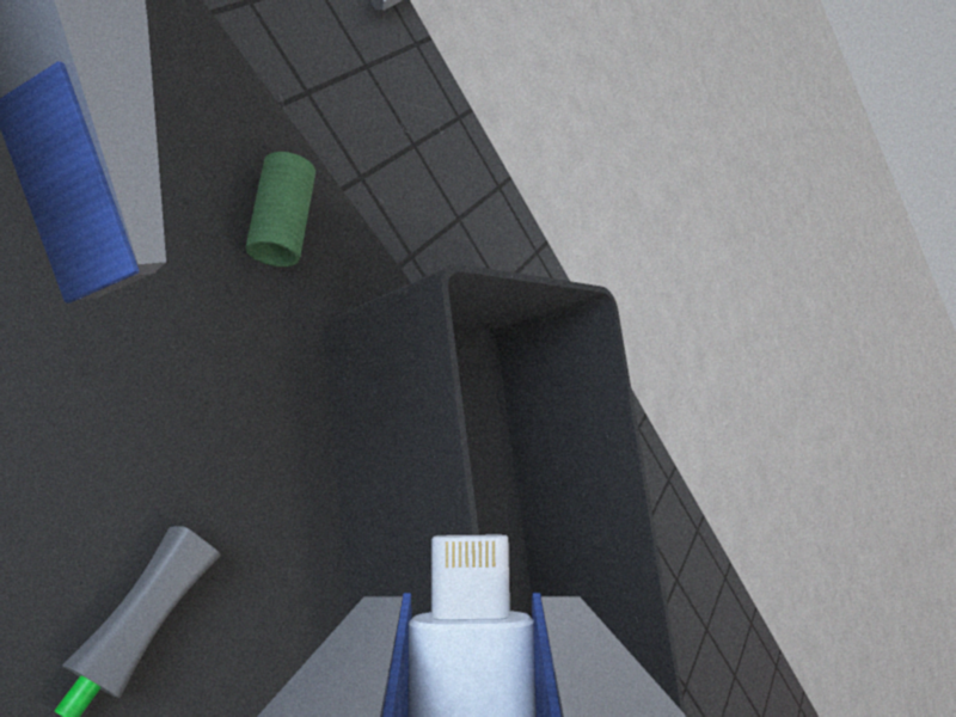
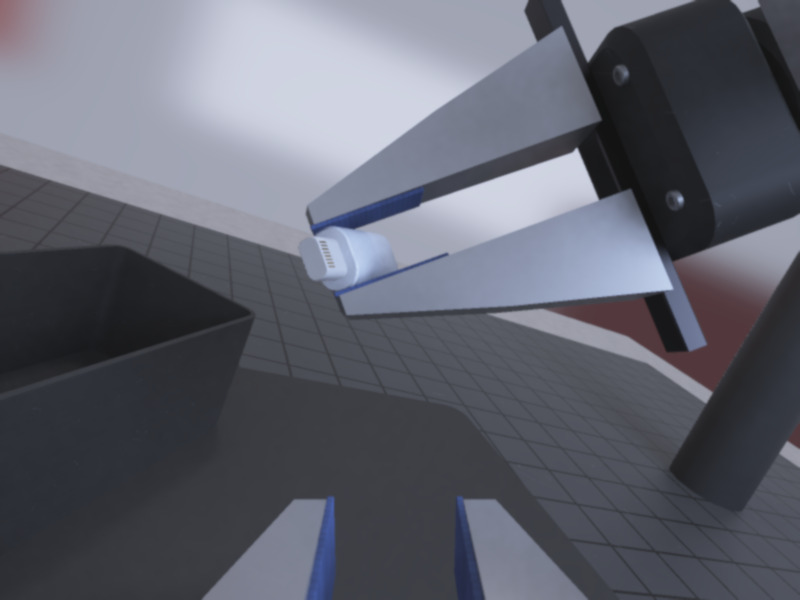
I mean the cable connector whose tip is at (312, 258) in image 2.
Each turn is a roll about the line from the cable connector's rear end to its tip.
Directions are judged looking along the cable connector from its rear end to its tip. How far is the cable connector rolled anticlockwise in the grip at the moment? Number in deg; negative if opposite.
0

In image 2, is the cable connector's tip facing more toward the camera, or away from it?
Toward
